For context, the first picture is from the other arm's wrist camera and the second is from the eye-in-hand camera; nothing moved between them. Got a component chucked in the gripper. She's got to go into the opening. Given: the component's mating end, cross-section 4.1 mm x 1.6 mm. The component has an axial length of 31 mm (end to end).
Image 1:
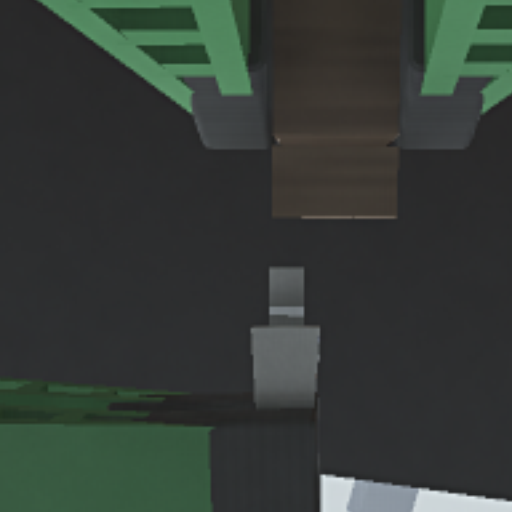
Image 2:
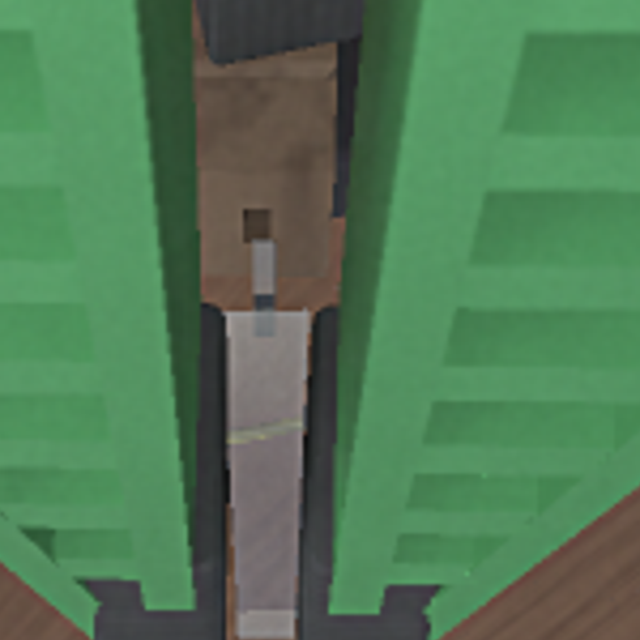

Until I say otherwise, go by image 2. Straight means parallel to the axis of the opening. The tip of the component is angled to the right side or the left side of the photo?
It is angled to the left side.
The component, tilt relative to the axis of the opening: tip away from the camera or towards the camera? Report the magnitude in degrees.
0°
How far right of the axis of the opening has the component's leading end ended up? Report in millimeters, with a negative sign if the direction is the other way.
1
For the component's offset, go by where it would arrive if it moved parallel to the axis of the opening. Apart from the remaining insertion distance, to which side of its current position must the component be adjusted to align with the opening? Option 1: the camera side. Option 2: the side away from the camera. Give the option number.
2
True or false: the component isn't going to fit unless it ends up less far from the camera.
False
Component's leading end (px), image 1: (287, 267)
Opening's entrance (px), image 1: (334, 217)
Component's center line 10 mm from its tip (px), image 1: (286, 349)
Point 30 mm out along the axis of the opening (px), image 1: (330, 461)
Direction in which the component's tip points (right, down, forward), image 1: [0.01, -1.00, -0.08]
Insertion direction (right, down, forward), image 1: [0.01, -0.99, -0.11]
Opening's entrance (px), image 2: (257, 226)
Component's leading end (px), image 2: (263, 255)
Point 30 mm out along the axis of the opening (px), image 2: (247, 572)
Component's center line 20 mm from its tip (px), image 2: (265, 494)
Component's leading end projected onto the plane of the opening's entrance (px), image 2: (265, 184)
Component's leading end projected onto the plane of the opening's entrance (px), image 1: (287, 217)
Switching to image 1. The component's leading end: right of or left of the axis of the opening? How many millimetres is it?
6 mm left
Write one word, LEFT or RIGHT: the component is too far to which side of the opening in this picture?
LEFT
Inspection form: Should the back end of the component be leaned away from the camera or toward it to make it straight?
The back end should be leaned 2° away from the camera.
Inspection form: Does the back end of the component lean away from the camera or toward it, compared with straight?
The back end leans 2° toward the camera.
